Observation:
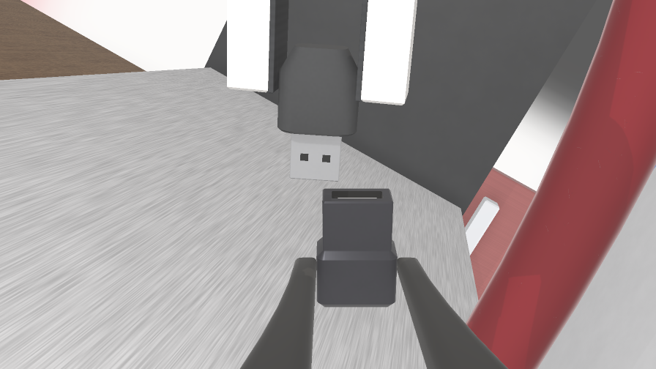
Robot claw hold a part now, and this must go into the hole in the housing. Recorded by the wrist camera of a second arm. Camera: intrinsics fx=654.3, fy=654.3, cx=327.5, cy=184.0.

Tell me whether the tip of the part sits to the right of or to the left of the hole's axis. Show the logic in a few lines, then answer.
Tip at (314, 177), hole at (357, 194)
Gap along the axis ≈ 4.5 mm
Pushed straight in, it lands at (314, 194)
Its miss has a component of 42.4 px to the left
Scale that way ≈ 4.04 px/mm
Offset = 42.4 / 4.04 = 10.5 mm
Answer: Left

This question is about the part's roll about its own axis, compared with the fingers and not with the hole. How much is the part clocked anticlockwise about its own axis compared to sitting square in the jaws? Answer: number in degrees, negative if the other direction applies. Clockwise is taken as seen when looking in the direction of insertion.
+8

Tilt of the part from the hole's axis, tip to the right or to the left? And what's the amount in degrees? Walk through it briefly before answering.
Tip at (314, 177)
30 mm back along its center line: (321, 54)
If it were straight, that would be at (313, 54)
The difference has a component of 7.3 px to the right
At about 4.35 px/mm, that's 7.3 / 4.35 = 1.7 mm
Its tail end leans asin(1.7 / 30) = 3° that way, so its tip points to the left
Answer: Left, 3°
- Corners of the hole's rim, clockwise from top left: (331, 190), (381, 190), (383, 198), (331, 198)
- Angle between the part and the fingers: 0°
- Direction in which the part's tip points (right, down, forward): [-0.06, 0.94, 0.35]
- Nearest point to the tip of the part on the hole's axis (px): (357, 177)
